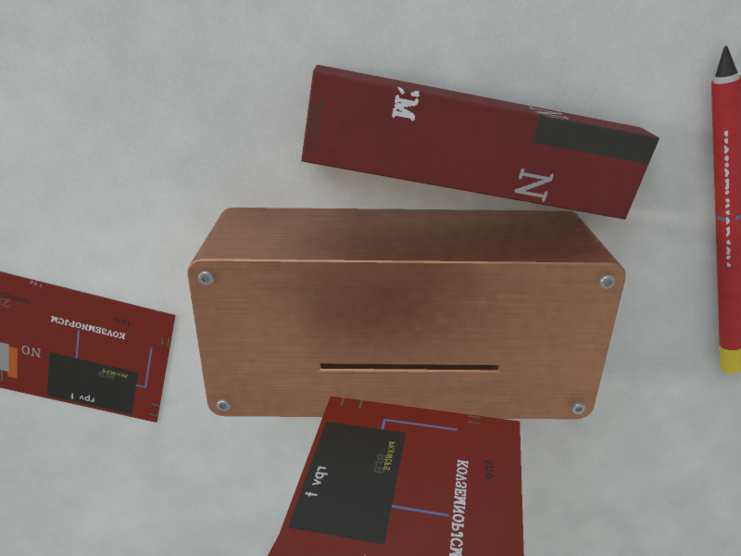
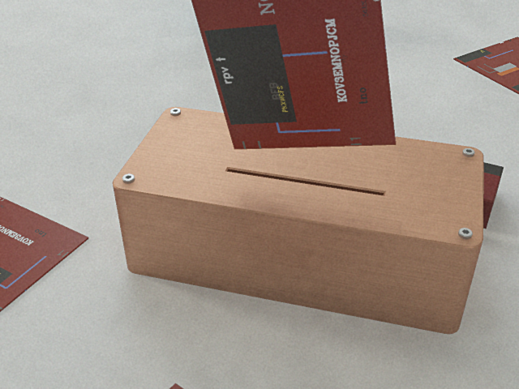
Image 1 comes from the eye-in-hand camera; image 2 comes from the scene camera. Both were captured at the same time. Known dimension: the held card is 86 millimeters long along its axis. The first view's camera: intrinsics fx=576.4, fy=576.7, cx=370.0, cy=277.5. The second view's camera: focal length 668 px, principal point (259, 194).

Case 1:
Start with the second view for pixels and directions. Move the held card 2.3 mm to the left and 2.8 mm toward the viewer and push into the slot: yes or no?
No. That move goes the wrong way. Tilt the held card's back end 12 degrees to the right, pivoting on its tip. Shift the held card 2.3 mm to the left and 2.8 mm away from the viewer. Then slide it straight in.
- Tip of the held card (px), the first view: (422, 408)
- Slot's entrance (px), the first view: (409, 368)
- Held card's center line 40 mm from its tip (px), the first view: (401, 532)
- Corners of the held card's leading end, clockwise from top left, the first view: (335, 396), (514, 419), (514, 422), (335, 398)
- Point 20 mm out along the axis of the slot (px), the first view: (414, 411)
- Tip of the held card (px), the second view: (312, 146)
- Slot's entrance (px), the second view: (303, 180)
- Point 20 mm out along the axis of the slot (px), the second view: (305, 131)
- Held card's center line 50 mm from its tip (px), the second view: (283, 3)
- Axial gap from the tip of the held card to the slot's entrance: 16.1 mm
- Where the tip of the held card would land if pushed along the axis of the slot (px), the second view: (310, 186)
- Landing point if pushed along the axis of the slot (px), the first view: (418, 374)
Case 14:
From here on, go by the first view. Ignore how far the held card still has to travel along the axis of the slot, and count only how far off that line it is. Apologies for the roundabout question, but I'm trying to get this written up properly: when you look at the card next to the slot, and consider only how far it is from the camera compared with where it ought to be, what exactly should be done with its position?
Move it closer to the camera
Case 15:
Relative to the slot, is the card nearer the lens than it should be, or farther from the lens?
Farther
